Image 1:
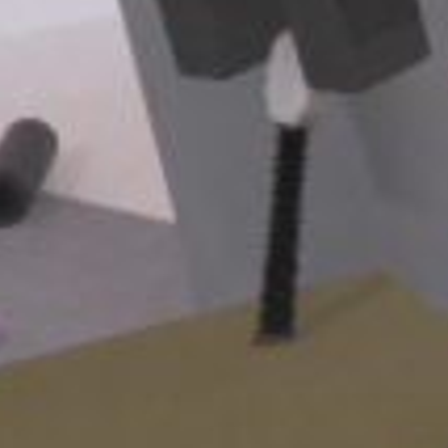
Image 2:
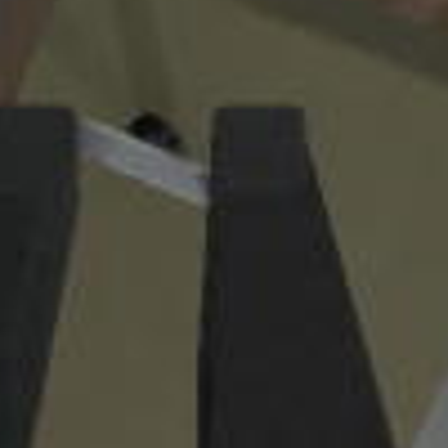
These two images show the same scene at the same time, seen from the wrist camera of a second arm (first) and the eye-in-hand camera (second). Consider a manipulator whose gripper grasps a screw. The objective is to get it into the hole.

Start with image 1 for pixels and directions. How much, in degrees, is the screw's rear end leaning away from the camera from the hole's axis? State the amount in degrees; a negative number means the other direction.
13

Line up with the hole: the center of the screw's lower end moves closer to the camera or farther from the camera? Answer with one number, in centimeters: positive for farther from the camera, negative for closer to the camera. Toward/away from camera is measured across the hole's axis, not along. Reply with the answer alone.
0.2

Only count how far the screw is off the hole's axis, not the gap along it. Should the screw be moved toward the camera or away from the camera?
away from the camera

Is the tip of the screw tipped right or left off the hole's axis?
Left

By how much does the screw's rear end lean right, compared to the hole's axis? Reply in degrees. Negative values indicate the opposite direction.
15
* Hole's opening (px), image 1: (273, 338)
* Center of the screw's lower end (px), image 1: (274, 336)
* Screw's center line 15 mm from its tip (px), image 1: (288, 182)
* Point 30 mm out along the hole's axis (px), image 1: (217, 40)
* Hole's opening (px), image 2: (149, 135)
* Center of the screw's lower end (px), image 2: (166, 149)
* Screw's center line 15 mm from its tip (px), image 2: (153, 156)
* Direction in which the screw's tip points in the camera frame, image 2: [0.02, 0.15, 0.99]
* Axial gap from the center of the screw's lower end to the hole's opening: 0.1 cm
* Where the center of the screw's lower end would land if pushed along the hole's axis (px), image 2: (166, 146)
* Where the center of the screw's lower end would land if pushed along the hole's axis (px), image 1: (276, 345)

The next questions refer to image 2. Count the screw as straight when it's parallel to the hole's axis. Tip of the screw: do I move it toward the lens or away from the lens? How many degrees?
Toward the lens, 20°

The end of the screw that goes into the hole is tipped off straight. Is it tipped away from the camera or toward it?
away
